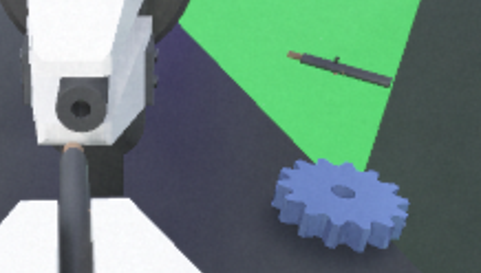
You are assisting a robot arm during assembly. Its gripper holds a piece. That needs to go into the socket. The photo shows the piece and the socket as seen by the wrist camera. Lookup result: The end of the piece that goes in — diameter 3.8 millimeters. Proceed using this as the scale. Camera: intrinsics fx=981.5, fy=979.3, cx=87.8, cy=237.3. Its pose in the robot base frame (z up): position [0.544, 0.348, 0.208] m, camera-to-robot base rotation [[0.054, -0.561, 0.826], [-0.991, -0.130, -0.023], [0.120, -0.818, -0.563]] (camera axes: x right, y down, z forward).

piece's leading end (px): (73, 150)
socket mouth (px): (80, 109)
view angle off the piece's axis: 25 degrees
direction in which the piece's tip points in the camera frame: [-0.03, -0.50, 0.87]
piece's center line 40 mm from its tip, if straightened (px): (58, 258)
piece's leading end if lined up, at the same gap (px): (72, 170)
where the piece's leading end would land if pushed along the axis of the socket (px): (81, 91)
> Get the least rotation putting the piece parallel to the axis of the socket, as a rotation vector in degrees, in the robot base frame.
[0, -1, -4]
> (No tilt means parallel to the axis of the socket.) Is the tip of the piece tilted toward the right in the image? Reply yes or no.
no
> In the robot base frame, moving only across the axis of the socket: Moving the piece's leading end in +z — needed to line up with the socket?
no
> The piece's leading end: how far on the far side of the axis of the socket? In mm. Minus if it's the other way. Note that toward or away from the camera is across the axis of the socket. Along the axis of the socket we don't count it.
-4.4
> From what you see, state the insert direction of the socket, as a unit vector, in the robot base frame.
[1.00, 0.00, -0.06]
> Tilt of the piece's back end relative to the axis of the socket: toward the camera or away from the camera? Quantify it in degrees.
toward, 1 degree
